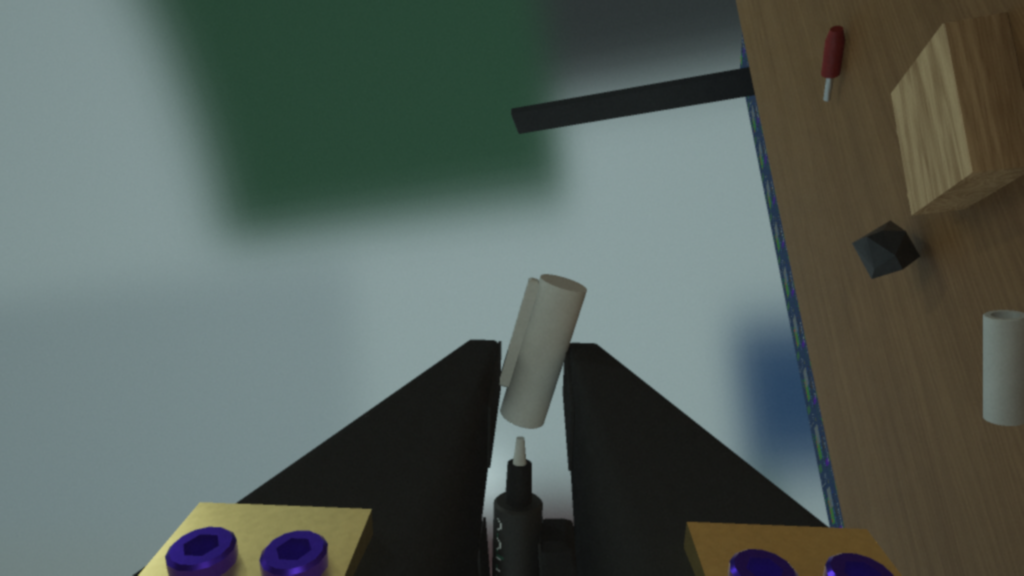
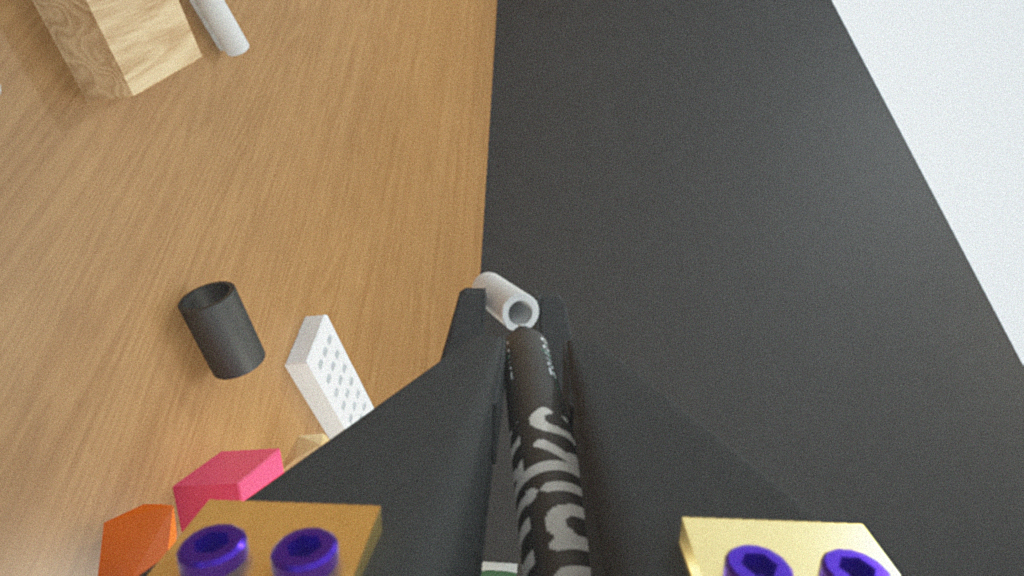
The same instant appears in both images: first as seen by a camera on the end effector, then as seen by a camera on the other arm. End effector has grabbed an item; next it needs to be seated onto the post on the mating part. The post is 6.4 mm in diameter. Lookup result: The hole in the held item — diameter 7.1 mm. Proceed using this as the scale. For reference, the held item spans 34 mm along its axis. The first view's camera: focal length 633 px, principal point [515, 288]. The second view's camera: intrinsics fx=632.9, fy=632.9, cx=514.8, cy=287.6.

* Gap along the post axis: 4.1 mm
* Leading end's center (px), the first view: [521, 417]
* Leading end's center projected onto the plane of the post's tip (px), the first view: [521, 433]
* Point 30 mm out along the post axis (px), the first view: [524, 312]
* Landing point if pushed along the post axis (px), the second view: [521, 317]
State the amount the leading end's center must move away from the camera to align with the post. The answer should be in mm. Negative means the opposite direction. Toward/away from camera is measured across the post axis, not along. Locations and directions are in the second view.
2.7
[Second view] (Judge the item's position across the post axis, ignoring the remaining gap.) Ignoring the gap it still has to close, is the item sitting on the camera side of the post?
Yes
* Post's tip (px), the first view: [520, 437]
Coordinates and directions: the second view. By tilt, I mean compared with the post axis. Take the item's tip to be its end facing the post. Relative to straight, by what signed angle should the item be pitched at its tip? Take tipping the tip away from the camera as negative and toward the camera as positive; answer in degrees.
-2°
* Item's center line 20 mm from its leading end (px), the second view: [500, 297]
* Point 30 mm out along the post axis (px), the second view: [515, 293]
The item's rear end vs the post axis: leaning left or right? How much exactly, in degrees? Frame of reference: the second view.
15° left
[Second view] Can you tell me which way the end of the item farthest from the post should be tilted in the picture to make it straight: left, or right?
Right
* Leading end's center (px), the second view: [520, 312]
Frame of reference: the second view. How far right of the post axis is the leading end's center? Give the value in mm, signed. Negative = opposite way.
0.5
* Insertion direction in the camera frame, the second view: [0.06, 0.29, -0.95]
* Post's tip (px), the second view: [521, 327]
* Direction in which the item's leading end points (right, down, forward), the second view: [0.30, 0.20, -0.93]
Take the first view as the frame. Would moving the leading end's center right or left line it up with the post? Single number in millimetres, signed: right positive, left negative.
-0.2
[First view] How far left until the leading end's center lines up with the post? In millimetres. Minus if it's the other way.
0.2
